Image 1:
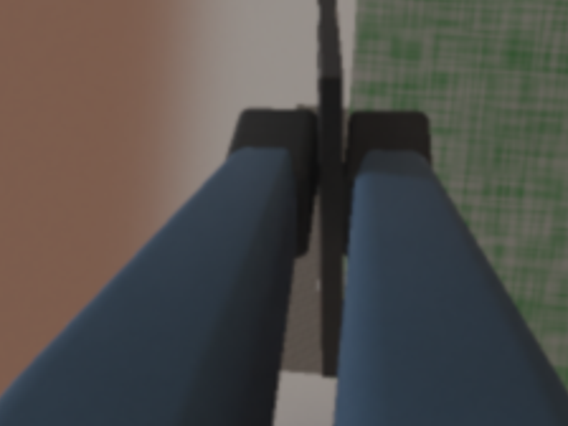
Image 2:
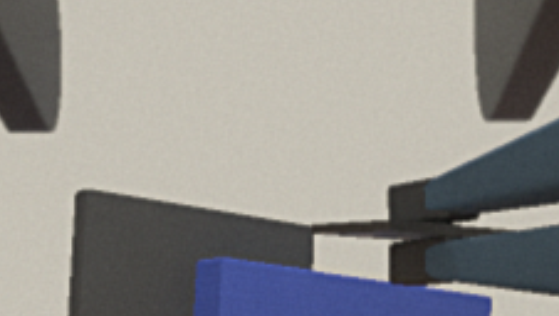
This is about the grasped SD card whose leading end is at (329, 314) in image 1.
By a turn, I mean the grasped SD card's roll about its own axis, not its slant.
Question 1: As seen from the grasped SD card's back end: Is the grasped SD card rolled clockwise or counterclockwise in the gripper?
counterclockwise
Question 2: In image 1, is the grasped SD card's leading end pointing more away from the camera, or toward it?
away
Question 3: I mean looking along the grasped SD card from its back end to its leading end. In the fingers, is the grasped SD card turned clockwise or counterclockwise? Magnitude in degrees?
counterclockwise, 4°
